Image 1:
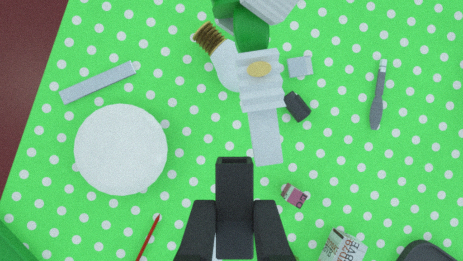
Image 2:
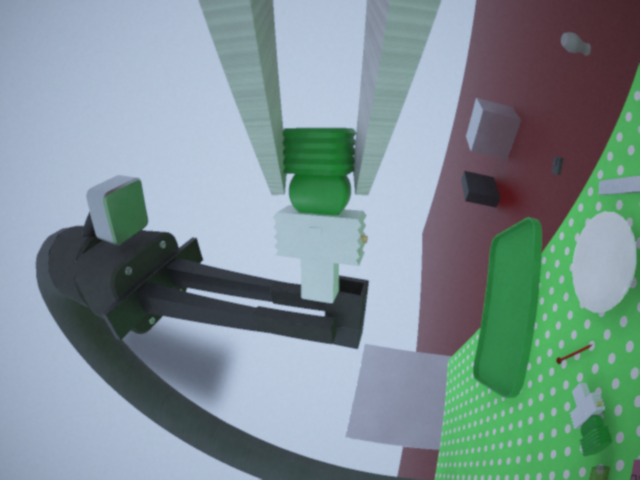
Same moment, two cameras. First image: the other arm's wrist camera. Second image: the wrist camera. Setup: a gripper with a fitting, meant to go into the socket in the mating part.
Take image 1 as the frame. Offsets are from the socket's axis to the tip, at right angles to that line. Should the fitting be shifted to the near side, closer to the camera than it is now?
No

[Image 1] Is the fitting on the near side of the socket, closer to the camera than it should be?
Yes

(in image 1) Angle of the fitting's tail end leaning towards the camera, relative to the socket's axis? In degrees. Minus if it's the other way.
3

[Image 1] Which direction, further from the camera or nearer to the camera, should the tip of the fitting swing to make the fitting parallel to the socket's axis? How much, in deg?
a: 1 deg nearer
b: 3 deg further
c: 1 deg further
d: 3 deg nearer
d

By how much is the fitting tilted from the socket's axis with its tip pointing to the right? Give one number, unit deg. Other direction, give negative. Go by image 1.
8

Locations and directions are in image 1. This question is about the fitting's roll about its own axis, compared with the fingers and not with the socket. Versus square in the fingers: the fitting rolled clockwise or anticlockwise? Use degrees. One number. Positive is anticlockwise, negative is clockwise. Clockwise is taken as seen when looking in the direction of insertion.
-17
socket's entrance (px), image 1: (234, 159)
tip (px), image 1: (267, 161)
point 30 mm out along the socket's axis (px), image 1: (234, 80)
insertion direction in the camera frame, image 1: [0.00, 1.00, 0.08]
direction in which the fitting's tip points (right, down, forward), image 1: [0.15, 0.98, 0.12]
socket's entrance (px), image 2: (347, 285)
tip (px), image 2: (320, 295)
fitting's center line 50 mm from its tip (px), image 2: (320, 177)
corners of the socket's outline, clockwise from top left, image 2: (335, 276), (364, 281), (360, 294), (330, 288)
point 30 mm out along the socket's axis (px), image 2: (351, 225)
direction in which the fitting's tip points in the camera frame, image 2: [0.00, 0.94, 0.35]
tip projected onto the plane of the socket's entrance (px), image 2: (320, 297)
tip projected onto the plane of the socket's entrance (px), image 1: (267, 163)
